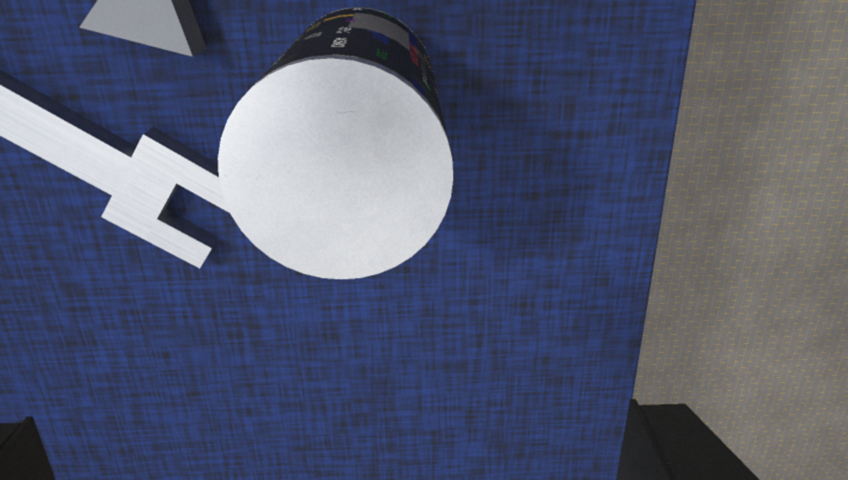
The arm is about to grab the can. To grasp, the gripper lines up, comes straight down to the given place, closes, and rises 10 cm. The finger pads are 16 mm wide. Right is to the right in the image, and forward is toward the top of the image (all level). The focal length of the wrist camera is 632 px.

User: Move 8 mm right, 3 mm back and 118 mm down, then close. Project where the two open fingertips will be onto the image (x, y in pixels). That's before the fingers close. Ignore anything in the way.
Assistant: [269, 177] and [525, 173]

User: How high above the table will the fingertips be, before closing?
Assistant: 107 mm

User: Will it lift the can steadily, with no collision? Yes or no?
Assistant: No

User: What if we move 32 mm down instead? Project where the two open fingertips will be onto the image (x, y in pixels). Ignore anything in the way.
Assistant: [137, 328] and [567, 317]

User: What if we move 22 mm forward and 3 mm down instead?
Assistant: [15, 317] and [638, 302]

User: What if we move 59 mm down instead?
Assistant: [185, 258] and [540, 250]

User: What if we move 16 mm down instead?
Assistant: [96, 386] and [588, 372]
